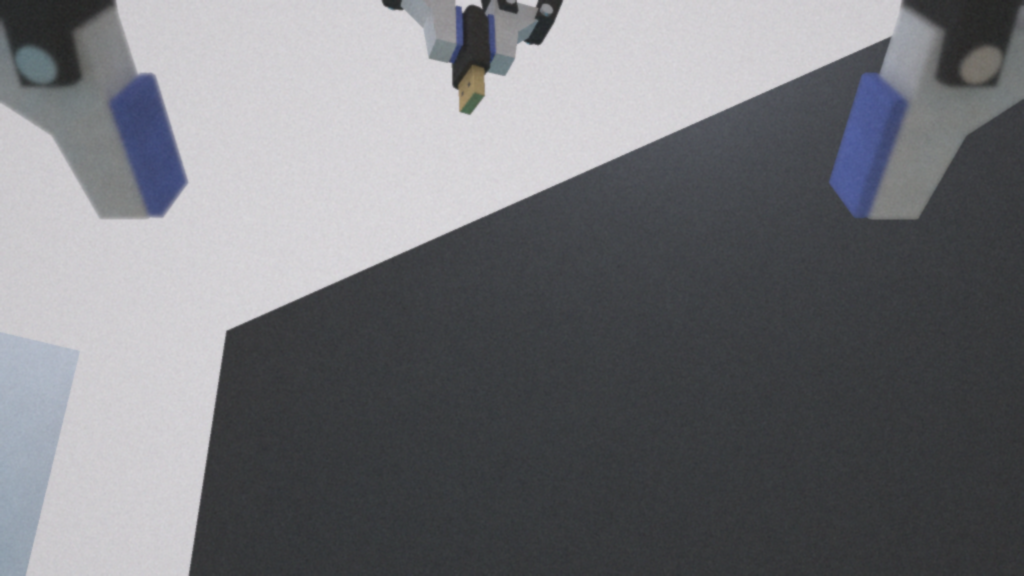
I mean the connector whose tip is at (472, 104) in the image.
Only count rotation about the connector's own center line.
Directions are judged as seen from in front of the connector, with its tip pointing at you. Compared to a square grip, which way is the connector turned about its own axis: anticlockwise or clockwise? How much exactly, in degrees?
clockwise, 6.8 degrees
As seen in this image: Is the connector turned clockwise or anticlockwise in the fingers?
clockwise
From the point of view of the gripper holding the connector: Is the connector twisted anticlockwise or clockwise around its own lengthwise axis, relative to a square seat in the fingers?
anticlockwise
